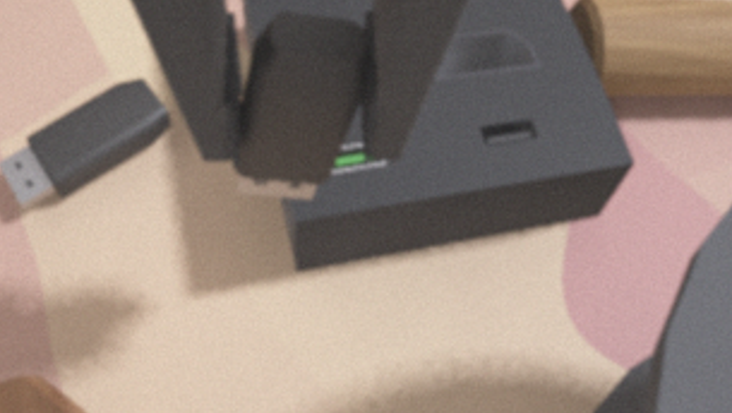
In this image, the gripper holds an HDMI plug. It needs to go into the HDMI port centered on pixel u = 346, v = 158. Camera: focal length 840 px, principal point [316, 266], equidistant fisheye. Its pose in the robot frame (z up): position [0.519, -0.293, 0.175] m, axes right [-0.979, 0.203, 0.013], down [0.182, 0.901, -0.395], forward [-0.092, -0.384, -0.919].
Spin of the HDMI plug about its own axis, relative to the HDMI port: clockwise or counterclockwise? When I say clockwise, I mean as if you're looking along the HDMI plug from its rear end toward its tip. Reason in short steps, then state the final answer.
Across its tip, its midline runs from [235, 183] to [311, 189]
Matched to the HDMI port, that would run from [236, 189] to [310, 183]
So it's rolled about 11° clockwise
Final answer: Clockwise
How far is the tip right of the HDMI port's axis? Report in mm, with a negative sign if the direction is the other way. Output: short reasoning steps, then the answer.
Tip at [273, 186], HDMI port at [346, 158]
Gap along the axis ≈ 13.3 mm
Pushed straight in, it lands at [276, 218]
Its miss has a component of 69.5 px left
Scale that way ≈ 4.97 px/mm
Offset = 69.5 / 4.97 = 14.0 mm
Final answer: -14.0
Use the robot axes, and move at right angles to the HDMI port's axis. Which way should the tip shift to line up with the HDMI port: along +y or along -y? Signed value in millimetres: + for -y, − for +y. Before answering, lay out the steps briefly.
Move right ≈ 14.0 mm, along [-0.98, 0.21, 0.00]
Move farther from the camera ≈ 14.1 mm, along [-0.21, -0.98, 0.00]
y: 14.0 × 0.21 + 14.1 × -0.98 = -10.9 mm
Final answer: 10.9
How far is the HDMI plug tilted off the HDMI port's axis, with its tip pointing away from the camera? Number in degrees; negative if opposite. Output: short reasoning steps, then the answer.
Tip at [273, 186]
30 mm back along its center line: [304, 84]
If it were straight, that would be at [267, 92]
The difference has a component of 10.6 px farther from the camera
At about 5.28 px/mm, that's 10.6 / 5.28 = 2.0 mm
Its rear end leans asin(2.0 / 30) = 4° that way, so its tip points closer to the camera
Final answer: -4
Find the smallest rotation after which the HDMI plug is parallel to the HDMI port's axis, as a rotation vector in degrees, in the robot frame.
[-1, 11, 0]
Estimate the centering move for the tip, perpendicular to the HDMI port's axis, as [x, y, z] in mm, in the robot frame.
[-16.7, -10.7, 0.0]
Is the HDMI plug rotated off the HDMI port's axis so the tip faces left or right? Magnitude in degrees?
Left, 11°
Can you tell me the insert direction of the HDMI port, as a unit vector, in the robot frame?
[0.00, 0.00, -1.00]
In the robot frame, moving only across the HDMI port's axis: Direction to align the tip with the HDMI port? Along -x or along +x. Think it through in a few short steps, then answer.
Move right ≈ 14.0 mm, along [-0.98, 0.21, 0.00]
Move farther from the camera ≈ 14.1 mm, along [-0.21, -0.98, 0.00]
x: 14.0 × -0.98 + 14.1 × -0.21 = -16.7 mm
Final answer: -x
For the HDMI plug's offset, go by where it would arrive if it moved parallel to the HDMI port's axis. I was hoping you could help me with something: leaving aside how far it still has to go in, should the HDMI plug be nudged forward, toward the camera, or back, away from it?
back
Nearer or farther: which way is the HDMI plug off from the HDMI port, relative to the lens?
Nearer
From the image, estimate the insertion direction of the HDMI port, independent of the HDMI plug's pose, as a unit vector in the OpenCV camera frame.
[-0.01, 0.39, 0.92]
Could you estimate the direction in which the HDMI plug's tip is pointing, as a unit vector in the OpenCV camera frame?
[-0.20, 0.45, 0.87]
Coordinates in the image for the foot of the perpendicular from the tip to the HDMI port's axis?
[349, 123]
